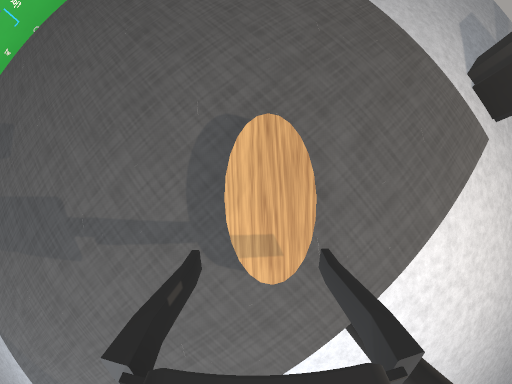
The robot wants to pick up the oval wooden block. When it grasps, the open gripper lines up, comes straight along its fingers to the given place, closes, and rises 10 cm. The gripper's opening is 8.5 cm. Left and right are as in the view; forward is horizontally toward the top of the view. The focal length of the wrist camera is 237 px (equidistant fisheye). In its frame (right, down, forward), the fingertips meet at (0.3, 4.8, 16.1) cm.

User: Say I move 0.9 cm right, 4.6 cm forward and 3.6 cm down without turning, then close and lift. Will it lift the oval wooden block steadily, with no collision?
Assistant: Yes

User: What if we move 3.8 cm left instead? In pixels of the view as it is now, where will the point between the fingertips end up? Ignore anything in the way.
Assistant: (206, 259)

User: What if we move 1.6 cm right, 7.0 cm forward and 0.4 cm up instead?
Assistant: (283, 160)

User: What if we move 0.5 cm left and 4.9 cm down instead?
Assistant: (254, 249)

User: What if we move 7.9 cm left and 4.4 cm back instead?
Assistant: (158, 309)
